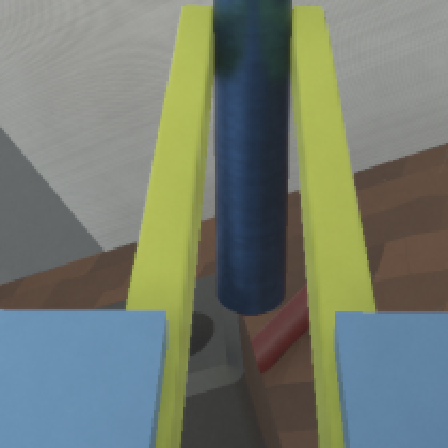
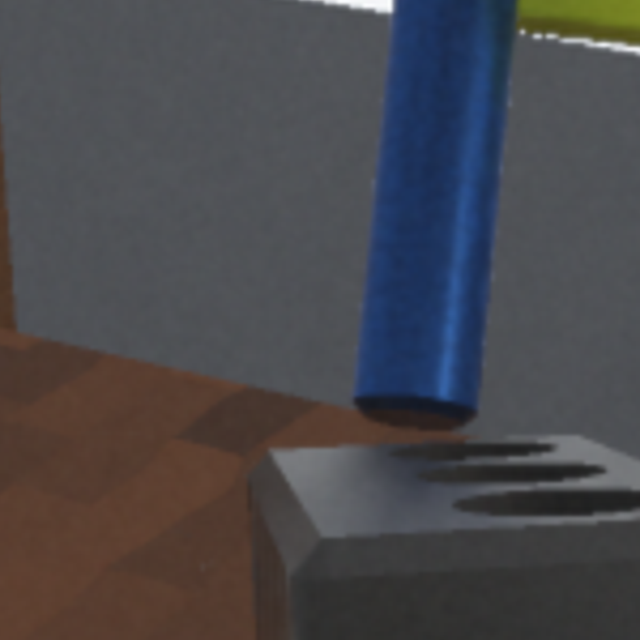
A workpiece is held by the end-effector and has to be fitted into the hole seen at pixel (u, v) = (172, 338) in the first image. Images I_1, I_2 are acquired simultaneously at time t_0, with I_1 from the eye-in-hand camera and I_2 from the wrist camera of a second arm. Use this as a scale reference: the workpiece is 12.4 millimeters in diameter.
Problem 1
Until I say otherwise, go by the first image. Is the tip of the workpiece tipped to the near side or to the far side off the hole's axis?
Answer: far side
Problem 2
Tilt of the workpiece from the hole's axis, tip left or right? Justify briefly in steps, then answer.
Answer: Tip at (250, 296)
50 mm back along its center line: (252, 40)
If it were straight, that would be at (174, 33)
The difference has a component of 67.9 px right
At about 6.12 px/mm, that's 67.9 / 6.12 = 11.1 mm
Its rear end leans asin(11.1 / 50) = 13° that way, so its tip points left
So: left
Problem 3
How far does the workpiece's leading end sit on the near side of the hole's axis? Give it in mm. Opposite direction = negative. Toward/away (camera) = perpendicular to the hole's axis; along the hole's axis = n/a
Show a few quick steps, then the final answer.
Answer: The first image: tip at (250, 296), hole at (172, 338)
The second image: tip at (413, 420), hole at (473, 450)
Let g be the gap along the axis, d the offset away from the first image's camera, and s the offset to the right in the first image
s ≈ 15.2 mm
In the first image it looks 1.8 mm out along the axis: 0.86 g + 0.51 d - 0.03 s = 1.8
In the second image it looks -5.7 mm across the axis (right is positive): -0.96 d - 0.28 s = -5.7
Solving: g = 1.7 mm, d = 1.5 mm
So: -1.5
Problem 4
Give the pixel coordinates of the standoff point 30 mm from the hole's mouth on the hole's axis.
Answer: (123, 182)
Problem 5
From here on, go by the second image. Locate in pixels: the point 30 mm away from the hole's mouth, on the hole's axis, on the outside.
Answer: (460, 103)
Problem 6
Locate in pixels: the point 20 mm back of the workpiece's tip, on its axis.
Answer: (434, 218)
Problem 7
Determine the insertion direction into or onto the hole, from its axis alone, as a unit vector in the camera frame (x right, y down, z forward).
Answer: [0.03, 0.98, 0.20]
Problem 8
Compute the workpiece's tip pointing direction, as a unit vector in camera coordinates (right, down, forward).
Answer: [-0.10, 0.99, -0.07]
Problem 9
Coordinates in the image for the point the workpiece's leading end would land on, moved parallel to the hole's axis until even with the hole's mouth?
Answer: (414, 437)
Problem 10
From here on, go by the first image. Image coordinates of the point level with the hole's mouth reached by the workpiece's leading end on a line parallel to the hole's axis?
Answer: (253, 304)
